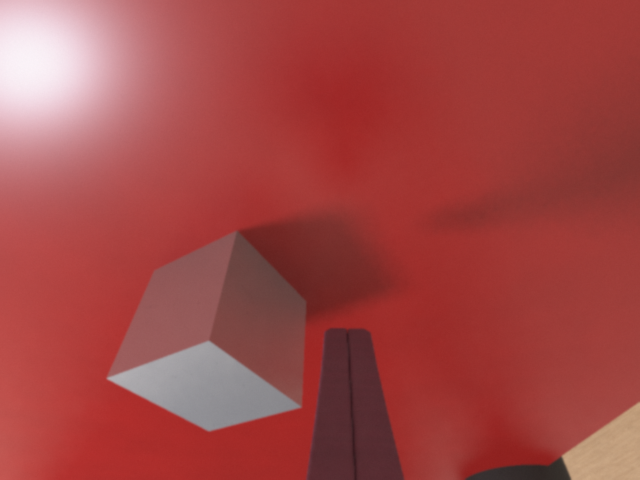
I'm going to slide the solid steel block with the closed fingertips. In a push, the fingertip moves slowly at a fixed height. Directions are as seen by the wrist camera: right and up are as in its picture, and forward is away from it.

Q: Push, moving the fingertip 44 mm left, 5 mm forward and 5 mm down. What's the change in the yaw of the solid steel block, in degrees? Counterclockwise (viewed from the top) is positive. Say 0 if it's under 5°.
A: 28
